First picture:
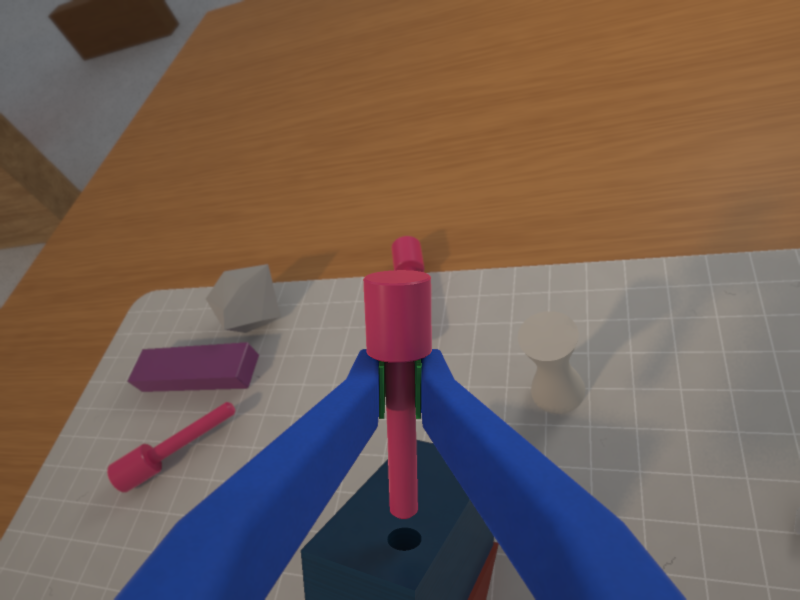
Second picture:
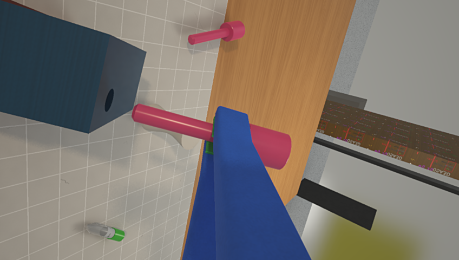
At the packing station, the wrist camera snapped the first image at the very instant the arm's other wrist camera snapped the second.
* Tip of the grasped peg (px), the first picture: (403, 513)
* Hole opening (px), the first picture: (404, 538)
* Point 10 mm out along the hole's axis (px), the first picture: (403, 511)
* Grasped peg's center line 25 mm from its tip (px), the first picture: (401, 439)
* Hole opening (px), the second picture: (109, 100)
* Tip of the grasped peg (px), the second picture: (133, 111)
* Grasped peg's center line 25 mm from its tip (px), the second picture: (187, 126)
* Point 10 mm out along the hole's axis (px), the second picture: (131, 106)
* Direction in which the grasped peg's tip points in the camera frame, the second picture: [-0.95, -0.26, -0.17]
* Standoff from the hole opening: 11.8 mm
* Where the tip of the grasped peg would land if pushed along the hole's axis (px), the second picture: (106, 104)
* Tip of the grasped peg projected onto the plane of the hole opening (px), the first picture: (404, 546)

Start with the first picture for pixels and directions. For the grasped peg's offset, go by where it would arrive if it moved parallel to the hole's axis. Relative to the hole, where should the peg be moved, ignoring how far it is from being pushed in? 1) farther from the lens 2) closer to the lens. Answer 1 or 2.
1

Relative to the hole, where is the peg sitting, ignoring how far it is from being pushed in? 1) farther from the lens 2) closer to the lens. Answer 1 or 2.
2

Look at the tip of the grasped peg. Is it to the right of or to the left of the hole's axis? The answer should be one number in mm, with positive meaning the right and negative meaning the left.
0.1

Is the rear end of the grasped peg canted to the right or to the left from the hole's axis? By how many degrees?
0°

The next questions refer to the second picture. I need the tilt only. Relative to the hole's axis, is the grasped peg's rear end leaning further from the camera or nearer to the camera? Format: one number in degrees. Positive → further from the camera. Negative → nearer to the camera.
0
